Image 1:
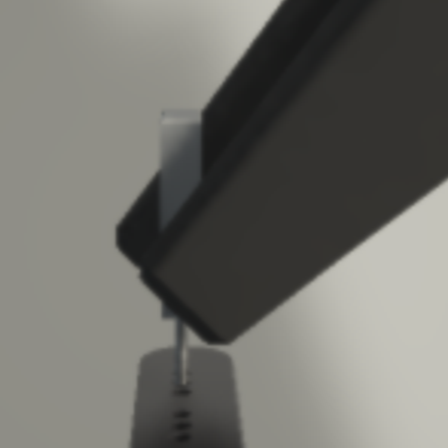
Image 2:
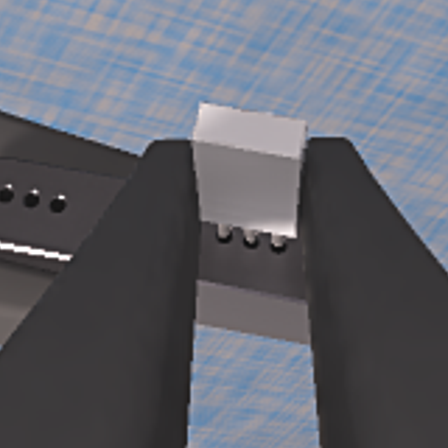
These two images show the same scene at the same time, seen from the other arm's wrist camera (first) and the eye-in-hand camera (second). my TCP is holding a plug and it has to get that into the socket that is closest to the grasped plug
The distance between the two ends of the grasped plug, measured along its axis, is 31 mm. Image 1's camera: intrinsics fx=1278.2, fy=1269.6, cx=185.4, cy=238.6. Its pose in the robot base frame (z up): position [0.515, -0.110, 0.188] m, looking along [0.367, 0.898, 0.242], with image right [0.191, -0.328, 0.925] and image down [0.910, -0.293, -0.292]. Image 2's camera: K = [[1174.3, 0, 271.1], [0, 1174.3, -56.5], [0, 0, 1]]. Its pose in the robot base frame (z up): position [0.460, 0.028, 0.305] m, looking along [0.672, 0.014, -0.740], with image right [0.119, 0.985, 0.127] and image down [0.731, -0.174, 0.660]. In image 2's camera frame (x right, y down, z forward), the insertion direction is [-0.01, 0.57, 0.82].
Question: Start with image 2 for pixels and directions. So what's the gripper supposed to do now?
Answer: It's lined up and straight, so guide it straight in.
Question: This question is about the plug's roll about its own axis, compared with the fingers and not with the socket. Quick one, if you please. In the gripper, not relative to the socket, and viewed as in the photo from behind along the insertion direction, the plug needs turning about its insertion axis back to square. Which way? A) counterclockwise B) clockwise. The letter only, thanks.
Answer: A
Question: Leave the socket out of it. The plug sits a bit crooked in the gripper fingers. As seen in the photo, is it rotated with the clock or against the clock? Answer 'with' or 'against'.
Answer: with
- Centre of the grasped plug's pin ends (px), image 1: (181, 373)
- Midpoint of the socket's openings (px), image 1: (181, 382)
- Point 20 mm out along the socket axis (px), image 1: (180, 218)
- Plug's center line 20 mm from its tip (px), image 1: (181, 208)
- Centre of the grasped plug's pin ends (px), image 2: (251, 236)
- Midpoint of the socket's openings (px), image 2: (251, 239)
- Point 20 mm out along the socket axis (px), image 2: (251, 175)
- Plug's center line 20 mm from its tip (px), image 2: (250, 171)
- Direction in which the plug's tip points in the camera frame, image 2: [-0.01, 0.57, 0.82]
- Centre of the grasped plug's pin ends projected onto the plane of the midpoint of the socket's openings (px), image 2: (251, 240)
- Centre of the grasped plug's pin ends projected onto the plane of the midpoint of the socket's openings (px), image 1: (181, 382)
